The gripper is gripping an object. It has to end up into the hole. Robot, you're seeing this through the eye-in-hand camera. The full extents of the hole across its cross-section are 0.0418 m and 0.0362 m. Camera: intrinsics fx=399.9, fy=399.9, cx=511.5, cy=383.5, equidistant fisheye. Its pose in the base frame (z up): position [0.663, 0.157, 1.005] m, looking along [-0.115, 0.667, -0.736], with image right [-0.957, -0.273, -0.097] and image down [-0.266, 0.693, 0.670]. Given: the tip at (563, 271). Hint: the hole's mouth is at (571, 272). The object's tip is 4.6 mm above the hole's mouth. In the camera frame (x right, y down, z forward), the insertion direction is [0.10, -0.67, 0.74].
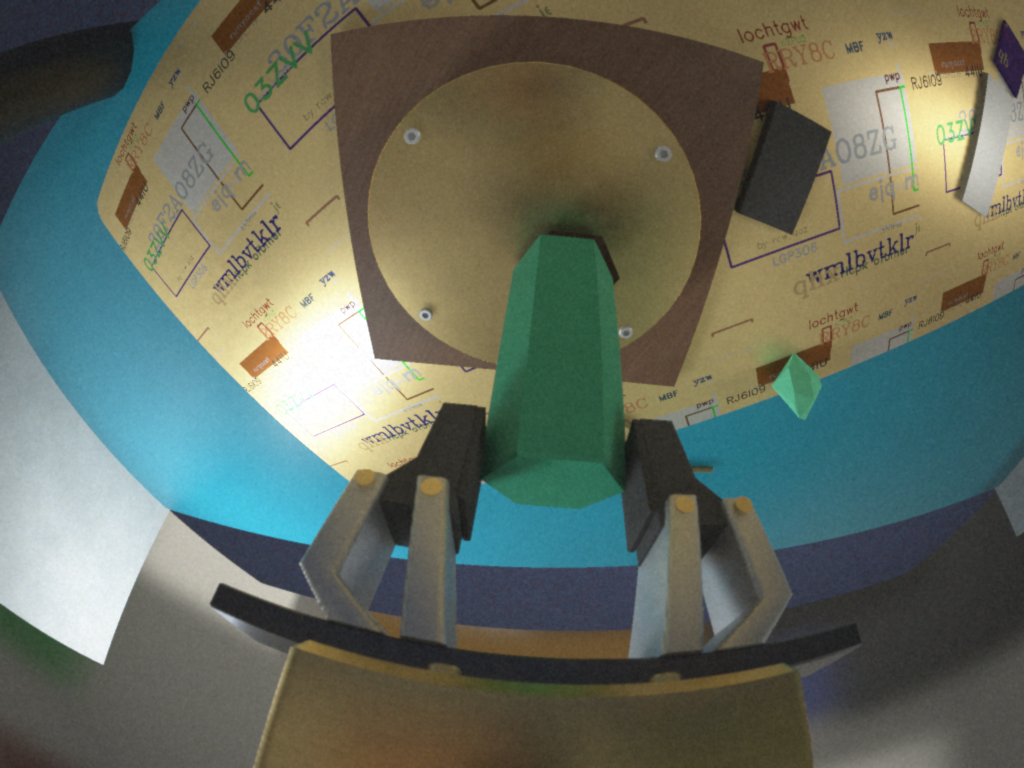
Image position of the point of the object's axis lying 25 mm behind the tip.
(562, 313)
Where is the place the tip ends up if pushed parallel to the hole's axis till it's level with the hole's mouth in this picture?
(563, 267)
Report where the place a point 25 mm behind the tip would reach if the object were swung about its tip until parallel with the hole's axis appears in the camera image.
(564, 302)
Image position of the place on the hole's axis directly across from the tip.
(571, 277)
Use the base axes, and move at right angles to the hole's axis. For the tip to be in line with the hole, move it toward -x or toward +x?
-x
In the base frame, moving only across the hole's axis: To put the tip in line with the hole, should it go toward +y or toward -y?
+y
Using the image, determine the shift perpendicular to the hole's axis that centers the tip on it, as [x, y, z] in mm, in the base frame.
[-4.2, 1.3, 0.0]
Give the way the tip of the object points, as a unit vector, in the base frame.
[0.04, -0.19, -0.98]
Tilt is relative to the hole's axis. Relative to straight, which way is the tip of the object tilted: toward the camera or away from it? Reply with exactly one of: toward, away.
toward
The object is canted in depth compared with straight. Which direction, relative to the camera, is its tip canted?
Toward the camera
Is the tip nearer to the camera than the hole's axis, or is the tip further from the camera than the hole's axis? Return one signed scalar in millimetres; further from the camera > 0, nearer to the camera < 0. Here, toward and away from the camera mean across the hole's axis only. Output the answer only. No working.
-2.8
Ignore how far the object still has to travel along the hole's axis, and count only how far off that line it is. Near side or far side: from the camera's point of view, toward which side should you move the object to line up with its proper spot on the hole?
Far side
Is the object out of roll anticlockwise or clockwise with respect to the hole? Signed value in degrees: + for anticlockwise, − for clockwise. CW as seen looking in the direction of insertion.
1
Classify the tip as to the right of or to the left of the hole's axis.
Left
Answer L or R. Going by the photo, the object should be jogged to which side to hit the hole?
R
